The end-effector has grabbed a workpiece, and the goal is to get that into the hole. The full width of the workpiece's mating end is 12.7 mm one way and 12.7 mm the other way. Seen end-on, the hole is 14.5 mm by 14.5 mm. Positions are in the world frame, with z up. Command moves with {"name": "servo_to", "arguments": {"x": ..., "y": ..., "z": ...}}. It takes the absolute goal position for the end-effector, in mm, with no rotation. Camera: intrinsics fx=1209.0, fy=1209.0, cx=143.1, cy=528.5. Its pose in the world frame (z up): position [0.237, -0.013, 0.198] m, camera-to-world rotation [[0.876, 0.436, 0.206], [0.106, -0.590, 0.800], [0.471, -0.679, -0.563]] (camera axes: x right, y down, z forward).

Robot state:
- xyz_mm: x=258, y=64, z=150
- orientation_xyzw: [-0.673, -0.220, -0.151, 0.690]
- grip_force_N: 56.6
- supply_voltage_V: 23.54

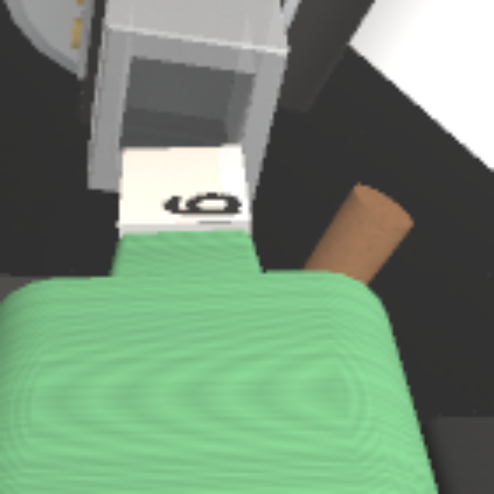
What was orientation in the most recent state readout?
[-0.673, -0.220, -0.151, 0.690]
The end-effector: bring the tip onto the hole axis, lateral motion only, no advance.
{"name": "servo_to", "arguments": {"x": 257, "y": 64, "z": 152}}
